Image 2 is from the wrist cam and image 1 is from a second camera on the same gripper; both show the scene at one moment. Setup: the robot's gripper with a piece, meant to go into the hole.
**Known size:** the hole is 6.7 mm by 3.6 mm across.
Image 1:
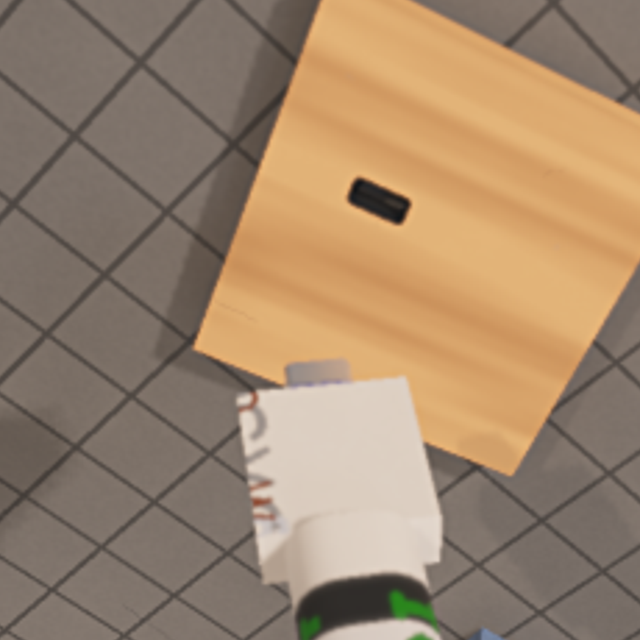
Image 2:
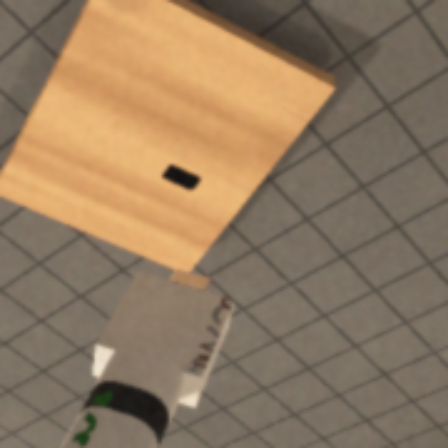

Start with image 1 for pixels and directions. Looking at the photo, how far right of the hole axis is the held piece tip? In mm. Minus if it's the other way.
-1.6

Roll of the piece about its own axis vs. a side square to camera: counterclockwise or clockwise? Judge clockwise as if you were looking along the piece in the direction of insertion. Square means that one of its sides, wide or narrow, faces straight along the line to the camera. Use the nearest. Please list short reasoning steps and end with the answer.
Across its tip, its midline runs from [284, 375] to [349, 369]
Square to the camera, that would run from [284, 377] to [349, 367]
So it's rolled about 5° clockwise
Final answer: Clockwise

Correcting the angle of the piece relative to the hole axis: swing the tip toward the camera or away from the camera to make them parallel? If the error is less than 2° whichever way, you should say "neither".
neither

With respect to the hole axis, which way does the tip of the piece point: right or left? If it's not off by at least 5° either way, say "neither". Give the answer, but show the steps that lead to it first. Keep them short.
Tip at [317, 372]
30 mm back along its center line: [360, 596]
If it were straight, that would be at [261, 574]
The difference has a component of 102.0 px right
At about 11.72 px/mm, that's 102.0 / 11.72 = 8.7 mm
Its rear end leans asin(8.7 / 30) = 17° that way, so its tip points left
Final answer: Left

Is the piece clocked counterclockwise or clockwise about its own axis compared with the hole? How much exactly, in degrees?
22° counterclockwise

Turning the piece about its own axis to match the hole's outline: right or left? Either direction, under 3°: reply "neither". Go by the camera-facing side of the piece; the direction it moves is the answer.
Right

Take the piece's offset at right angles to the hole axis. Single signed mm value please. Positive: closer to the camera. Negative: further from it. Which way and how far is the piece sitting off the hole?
-3.3

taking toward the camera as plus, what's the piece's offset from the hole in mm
-3.3 mm
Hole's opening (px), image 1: [378, 201]
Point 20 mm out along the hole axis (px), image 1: [354, 296]
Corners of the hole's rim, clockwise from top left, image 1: [356, 175], [412, 200], [400, 226], [345, 201]
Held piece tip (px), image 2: [192, 281]
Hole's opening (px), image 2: [181, 177]
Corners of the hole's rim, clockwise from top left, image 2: [170, 163], [202, 178], [192, 191], [161, 177]
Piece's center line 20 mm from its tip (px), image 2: [155, 357]
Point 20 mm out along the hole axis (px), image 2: [178, 250]
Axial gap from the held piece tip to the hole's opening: 30.1 mm
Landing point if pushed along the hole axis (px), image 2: [196, 167]
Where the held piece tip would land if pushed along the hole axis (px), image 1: [358, 221]

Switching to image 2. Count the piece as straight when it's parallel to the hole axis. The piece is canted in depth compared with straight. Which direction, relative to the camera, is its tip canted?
Away from the camera

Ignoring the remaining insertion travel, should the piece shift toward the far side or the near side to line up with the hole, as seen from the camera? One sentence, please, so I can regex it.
It should shift toward the far side.

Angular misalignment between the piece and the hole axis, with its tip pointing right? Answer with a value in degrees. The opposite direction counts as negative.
15

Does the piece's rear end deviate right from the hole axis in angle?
No
